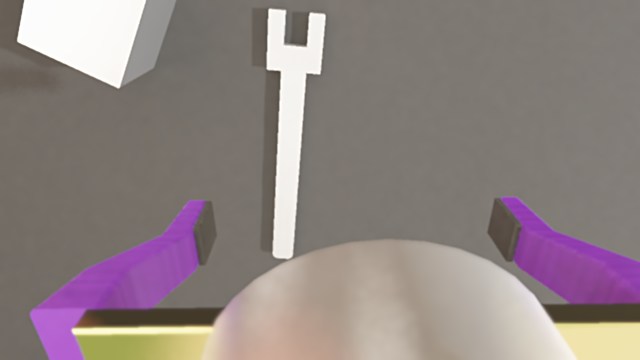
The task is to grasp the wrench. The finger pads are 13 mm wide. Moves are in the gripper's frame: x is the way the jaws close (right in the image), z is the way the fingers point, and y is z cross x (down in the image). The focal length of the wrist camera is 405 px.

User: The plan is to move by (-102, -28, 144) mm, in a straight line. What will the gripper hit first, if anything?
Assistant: The steel cube

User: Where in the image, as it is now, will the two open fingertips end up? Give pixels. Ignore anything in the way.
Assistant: (90, 48) and (233, 46)

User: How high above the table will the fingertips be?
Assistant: 29 mm

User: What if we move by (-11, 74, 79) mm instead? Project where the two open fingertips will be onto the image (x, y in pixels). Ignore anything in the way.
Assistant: (244, 254) and (394, 252)

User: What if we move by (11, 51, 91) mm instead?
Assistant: (283, 207) and (432, 206)
